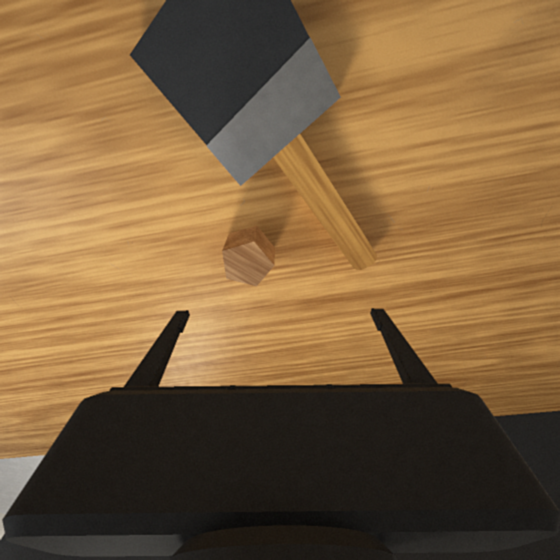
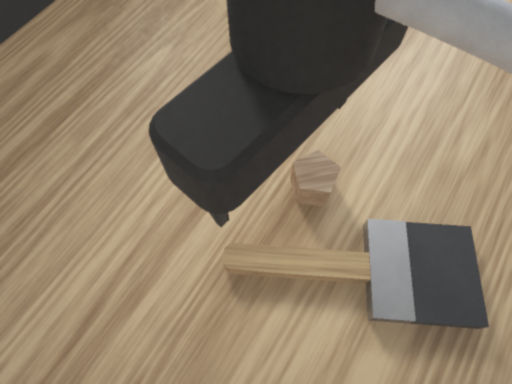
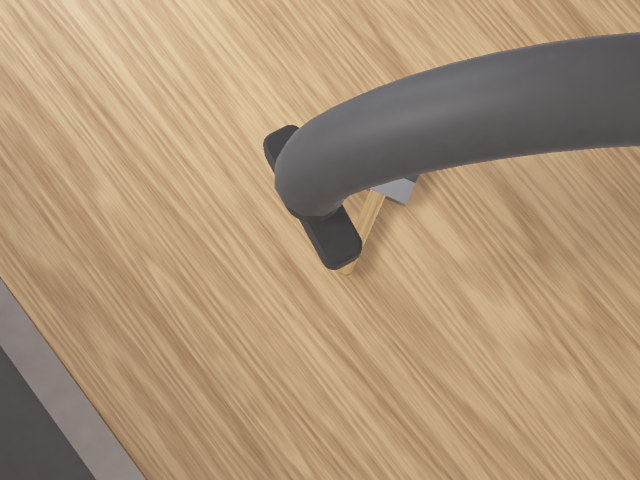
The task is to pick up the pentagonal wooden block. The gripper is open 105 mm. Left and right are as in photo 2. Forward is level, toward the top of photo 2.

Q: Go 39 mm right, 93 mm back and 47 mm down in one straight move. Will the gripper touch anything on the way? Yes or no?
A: Yes
